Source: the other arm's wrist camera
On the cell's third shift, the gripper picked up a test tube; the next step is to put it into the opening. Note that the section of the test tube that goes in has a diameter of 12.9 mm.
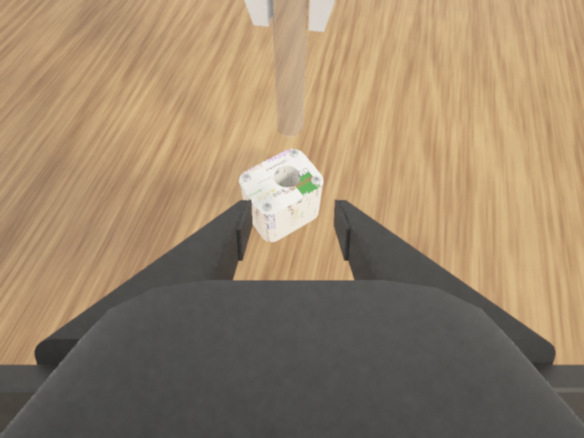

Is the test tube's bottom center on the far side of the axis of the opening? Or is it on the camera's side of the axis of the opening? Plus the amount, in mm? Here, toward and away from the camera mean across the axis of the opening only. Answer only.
0.0 mm

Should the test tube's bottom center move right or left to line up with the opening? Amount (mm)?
Left, 1.7 mm

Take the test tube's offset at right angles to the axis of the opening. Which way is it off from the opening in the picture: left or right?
Right

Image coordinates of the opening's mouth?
(286, 176)

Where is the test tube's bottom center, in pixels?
(289, 127)

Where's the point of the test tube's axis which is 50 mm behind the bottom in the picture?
(290, 36)

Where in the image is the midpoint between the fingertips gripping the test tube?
(290, 21)

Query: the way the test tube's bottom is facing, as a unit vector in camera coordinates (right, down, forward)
[-0.01, 0.48, 0.88]

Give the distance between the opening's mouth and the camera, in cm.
21.8 cm

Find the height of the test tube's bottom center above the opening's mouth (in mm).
42.8 mm

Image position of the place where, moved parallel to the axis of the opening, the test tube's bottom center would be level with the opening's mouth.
(289, 176)

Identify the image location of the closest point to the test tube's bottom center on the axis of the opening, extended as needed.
(286, 127)
